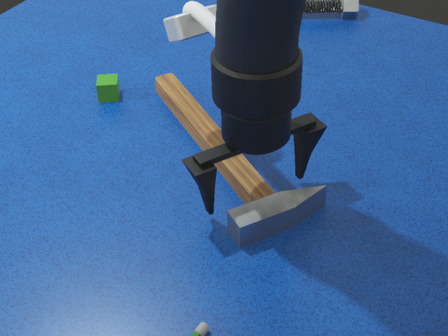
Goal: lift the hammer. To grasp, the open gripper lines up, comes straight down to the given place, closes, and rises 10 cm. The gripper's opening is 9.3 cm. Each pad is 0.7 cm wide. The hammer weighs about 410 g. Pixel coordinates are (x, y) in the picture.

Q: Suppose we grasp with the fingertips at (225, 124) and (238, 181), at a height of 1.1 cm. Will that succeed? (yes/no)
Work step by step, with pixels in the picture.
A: Way in: a finger hits the hammer at (241, 175).
Answer: no
